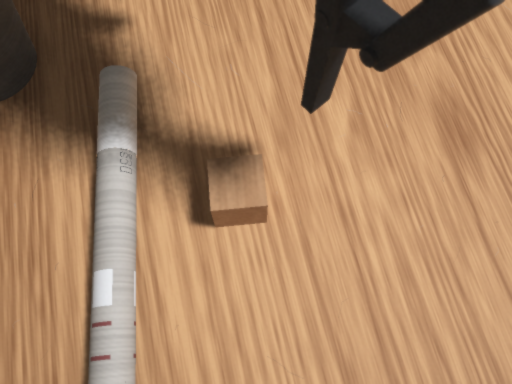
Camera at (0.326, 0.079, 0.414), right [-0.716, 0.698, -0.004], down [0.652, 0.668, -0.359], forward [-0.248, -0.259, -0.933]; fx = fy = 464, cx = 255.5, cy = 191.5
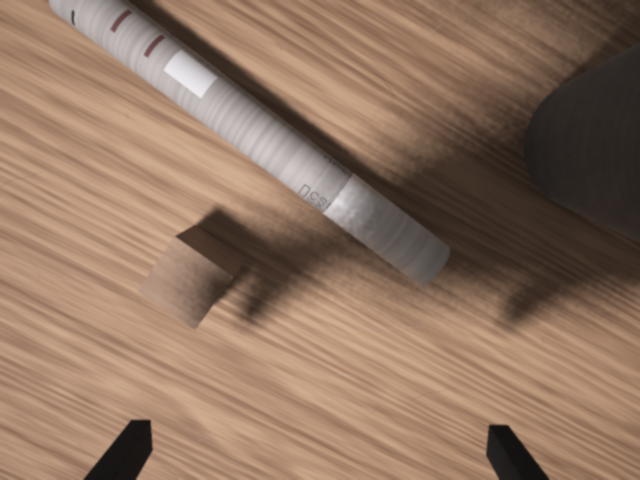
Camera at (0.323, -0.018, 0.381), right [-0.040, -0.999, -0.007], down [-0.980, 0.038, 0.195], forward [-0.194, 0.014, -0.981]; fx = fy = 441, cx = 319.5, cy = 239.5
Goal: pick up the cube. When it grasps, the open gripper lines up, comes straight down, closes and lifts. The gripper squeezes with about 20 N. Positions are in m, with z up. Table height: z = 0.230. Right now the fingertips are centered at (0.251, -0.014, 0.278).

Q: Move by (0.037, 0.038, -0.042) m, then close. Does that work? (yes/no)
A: yes

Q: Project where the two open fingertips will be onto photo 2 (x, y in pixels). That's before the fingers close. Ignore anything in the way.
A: (75, 263) and (331, 266)

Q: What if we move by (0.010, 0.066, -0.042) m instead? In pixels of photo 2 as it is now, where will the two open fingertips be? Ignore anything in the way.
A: (7, 340) and (255, 344)

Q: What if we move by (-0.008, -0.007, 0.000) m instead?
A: (180, 463) and (511, 468)
